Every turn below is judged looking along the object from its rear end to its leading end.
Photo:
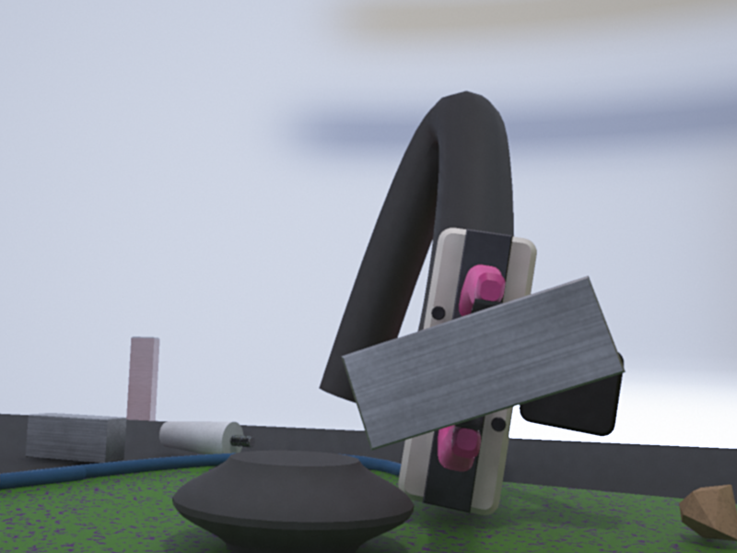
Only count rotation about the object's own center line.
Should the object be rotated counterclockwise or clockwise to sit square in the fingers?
Counterclockwise
